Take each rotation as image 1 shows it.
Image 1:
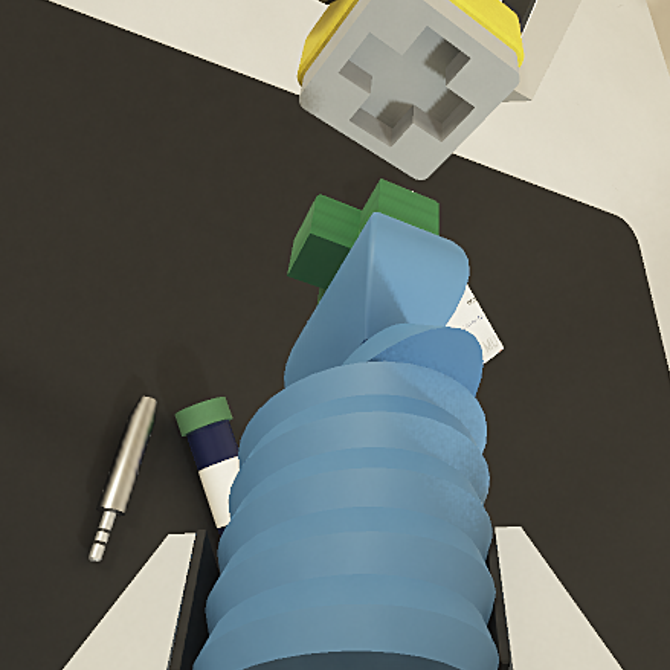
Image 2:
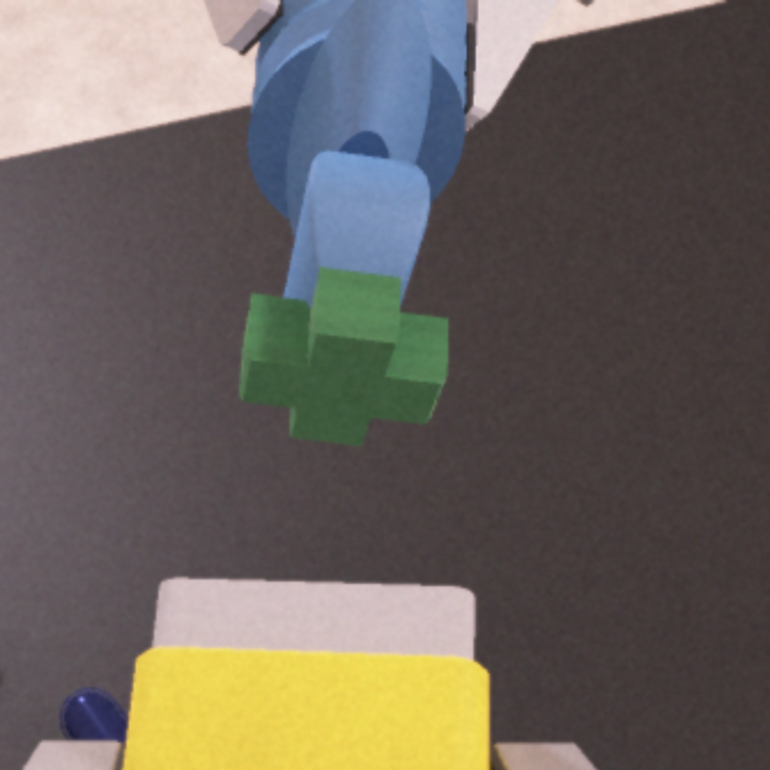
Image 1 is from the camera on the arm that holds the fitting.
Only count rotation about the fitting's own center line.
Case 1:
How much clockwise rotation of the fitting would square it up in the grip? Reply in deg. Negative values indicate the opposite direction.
-26
